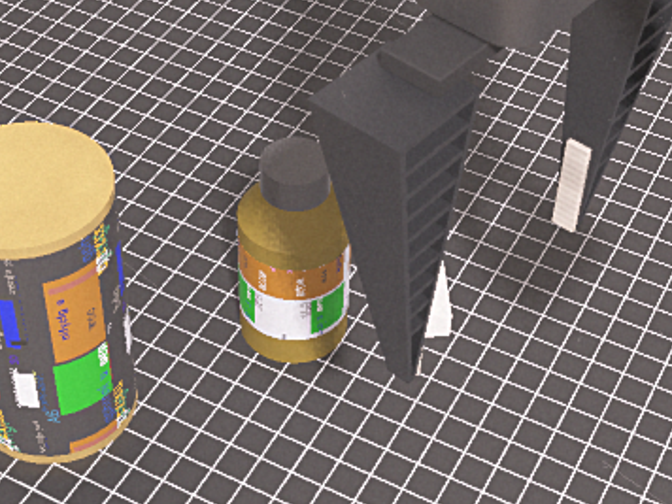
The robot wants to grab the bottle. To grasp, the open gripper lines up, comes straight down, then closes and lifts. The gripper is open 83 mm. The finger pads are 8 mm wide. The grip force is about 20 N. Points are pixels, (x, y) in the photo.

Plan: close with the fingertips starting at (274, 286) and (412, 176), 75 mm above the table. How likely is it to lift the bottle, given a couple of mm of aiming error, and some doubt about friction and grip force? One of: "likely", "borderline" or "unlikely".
unlikely
